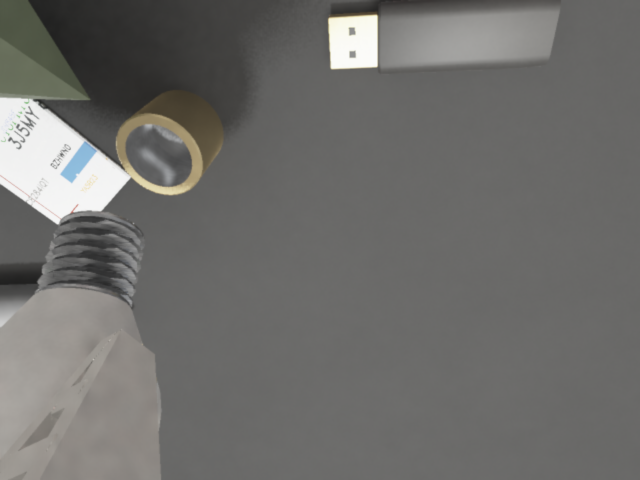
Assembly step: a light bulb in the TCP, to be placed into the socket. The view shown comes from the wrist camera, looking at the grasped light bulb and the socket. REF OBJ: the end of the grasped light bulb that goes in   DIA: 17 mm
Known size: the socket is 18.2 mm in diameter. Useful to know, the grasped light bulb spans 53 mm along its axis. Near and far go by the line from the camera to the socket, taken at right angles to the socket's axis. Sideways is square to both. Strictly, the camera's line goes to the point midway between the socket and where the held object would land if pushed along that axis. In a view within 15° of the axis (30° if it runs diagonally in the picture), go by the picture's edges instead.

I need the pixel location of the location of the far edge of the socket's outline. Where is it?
(140, 176)
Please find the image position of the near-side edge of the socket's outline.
(178, 136)
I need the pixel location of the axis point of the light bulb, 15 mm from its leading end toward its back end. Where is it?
(86, 298)
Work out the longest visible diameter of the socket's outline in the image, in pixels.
73
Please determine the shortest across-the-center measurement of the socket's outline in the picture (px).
55
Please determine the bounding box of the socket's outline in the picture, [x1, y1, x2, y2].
[125, 124, 192, 187]
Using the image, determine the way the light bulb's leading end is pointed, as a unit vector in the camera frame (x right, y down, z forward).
[-0.05, -0.85, 0.53]
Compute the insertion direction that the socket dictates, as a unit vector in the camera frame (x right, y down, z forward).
[0.11, -0.58, 0.80]
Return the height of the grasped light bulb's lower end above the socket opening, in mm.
32.9
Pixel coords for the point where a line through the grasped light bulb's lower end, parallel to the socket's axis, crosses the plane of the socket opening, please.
(166, 162)
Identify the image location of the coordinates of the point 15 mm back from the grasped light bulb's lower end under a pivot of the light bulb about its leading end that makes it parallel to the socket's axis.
(60, 279)
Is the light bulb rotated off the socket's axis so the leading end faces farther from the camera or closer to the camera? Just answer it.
Closer
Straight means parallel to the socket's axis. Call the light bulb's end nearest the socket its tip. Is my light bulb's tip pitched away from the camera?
No.
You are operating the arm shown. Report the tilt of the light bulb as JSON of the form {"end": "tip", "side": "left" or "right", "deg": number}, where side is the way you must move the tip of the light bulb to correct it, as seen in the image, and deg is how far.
{"end": "tip", "side": "right", "deg": 22}
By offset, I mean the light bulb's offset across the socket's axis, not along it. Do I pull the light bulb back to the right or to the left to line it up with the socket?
left
